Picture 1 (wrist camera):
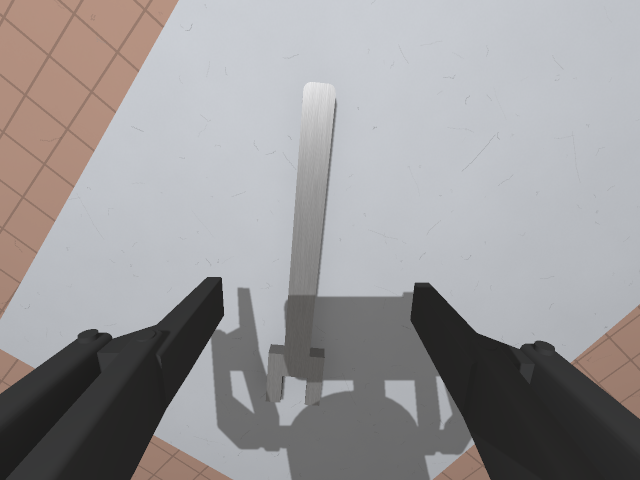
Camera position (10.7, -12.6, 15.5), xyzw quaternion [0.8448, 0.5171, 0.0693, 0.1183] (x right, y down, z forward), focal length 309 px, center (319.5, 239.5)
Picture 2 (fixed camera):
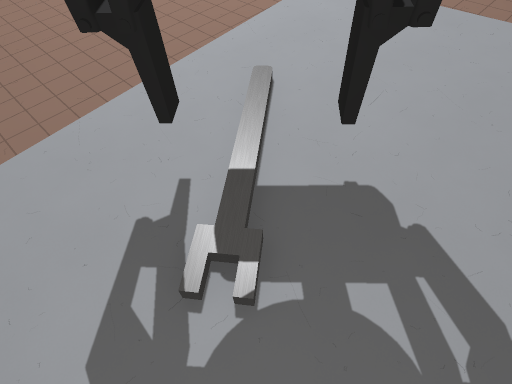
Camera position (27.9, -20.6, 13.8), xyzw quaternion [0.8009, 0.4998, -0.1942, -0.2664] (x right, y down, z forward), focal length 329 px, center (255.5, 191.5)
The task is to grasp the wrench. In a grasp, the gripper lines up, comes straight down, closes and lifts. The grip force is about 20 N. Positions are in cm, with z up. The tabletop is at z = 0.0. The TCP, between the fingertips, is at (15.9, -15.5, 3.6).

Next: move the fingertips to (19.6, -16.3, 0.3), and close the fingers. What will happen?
It's held firmly, and lifts cleanly.

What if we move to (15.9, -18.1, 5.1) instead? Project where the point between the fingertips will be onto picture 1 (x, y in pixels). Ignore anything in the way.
(256, 344)

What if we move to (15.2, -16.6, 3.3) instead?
(286, 292)

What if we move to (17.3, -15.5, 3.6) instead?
(331, 324)
